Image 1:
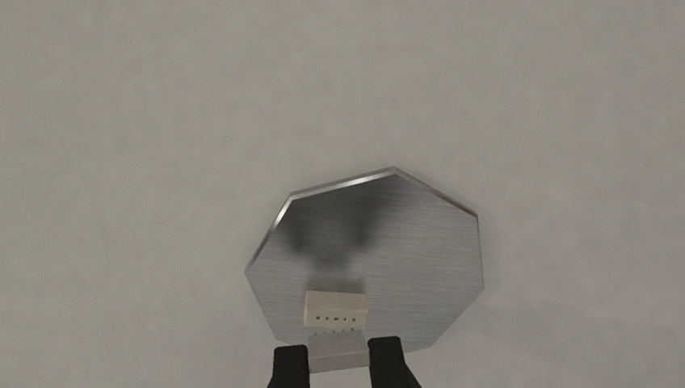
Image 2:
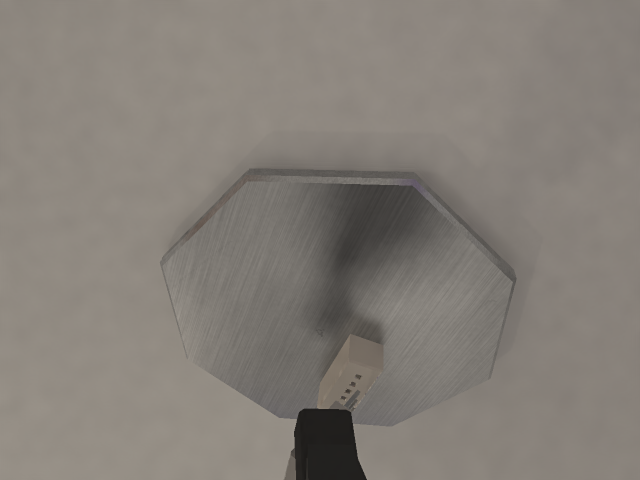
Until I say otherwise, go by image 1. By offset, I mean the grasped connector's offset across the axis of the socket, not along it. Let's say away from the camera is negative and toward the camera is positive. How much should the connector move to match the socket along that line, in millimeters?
+1.3 mm
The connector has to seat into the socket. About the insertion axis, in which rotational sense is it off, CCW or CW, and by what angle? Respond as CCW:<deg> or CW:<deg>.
CCW:11
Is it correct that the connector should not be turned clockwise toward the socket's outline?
No
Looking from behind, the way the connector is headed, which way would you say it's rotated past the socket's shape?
Counterclockwise.
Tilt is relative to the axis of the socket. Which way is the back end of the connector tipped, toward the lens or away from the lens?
Toward the lens
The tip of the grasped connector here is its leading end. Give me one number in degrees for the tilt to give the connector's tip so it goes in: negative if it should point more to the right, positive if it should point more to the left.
-3°
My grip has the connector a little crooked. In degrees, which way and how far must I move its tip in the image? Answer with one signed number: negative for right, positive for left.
-3°
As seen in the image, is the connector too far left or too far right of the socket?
Too far left
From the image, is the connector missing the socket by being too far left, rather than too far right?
Yes
